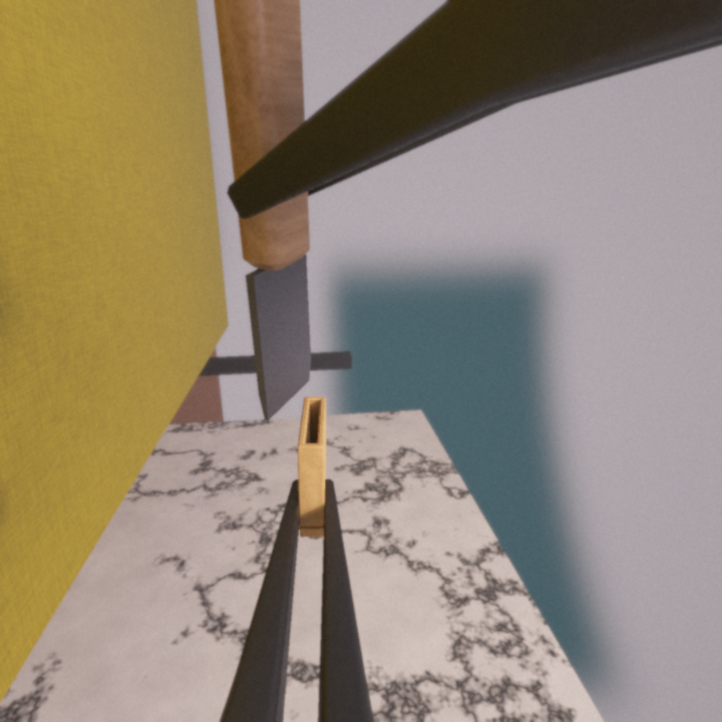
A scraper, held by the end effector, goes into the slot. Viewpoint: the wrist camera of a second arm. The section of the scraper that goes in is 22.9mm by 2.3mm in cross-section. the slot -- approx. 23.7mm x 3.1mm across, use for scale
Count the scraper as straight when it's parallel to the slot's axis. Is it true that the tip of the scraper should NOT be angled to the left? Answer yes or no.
no
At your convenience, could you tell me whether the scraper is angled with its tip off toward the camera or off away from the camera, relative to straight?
Away
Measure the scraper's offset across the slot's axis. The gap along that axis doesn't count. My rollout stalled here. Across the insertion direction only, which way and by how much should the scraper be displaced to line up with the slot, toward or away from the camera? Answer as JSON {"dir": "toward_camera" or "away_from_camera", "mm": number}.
{"dir": "toward_camera", "mm": 6}
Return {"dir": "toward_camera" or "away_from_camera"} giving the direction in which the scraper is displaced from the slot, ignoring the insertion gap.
{"dir": "away_from_camera"}
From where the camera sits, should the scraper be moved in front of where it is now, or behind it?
in front
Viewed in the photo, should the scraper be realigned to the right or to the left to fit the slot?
Right
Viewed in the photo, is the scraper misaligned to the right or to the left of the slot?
Left
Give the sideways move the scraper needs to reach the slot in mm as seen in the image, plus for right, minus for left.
+7 mm
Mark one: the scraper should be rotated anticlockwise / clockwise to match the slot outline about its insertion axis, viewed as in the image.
anticlockwise
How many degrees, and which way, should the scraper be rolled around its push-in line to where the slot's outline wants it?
27° counterclockwise.
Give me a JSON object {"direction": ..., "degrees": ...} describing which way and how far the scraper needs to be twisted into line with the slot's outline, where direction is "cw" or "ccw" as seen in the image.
{"direction": "ccw", "degrees": 27}
